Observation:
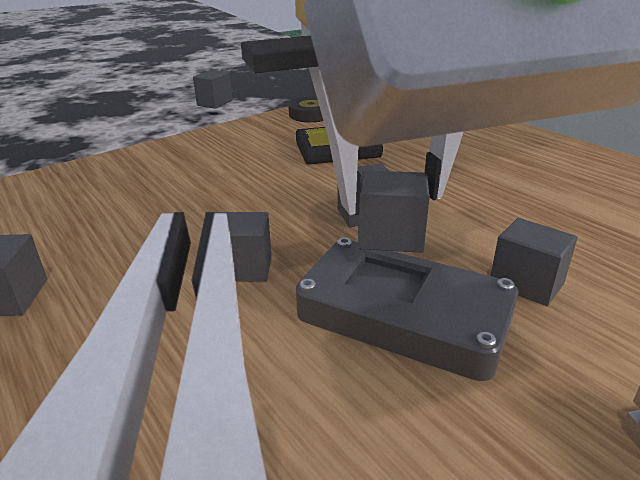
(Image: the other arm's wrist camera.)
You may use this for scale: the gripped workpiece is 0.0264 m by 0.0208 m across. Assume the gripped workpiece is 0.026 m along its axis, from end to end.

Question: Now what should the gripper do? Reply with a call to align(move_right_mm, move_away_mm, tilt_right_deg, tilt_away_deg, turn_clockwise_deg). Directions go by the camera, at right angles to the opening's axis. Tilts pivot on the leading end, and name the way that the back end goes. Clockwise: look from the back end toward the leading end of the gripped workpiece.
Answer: align(-1.0, -7.0, 0, 0, 20)
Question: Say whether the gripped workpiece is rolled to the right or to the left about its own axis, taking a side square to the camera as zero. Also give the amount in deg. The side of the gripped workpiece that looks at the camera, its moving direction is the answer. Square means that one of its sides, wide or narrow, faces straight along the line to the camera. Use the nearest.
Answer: 1° right
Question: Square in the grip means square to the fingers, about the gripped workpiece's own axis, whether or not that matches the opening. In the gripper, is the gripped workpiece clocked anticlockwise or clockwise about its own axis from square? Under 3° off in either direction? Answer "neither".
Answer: Clockwise
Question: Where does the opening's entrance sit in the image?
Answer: (385, 275)
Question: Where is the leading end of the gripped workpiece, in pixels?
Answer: (390, 238)
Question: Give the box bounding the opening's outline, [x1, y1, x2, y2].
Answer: [343, 253, 426, 299]
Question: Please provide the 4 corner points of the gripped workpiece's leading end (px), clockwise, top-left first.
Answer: (362, 225), (419, 228), (421, 252), (359, 249)
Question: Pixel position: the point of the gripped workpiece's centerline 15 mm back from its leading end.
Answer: (392, 207)
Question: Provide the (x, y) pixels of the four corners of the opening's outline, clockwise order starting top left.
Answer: (365, 253), (426, 269), (409, 299), (343, 280)
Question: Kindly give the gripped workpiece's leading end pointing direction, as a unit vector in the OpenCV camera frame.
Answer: [0.02, 0.85, 0.53]
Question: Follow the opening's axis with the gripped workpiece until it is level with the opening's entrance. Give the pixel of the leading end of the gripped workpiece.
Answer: (388, 265)
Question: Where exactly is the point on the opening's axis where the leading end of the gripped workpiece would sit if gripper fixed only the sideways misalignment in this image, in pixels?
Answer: (387, 247)
